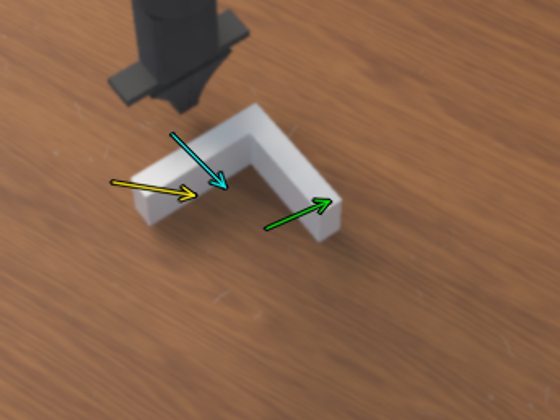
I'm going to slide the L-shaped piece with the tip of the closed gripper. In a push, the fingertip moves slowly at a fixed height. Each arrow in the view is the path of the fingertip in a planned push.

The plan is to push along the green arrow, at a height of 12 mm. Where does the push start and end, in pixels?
From [266, 228] to [329, 201]

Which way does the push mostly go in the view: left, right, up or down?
right

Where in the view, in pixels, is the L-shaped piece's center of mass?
[242, 171]

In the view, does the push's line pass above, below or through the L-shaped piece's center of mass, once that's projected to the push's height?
Below it

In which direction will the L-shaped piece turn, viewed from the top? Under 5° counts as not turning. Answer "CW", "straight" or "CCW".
CCW
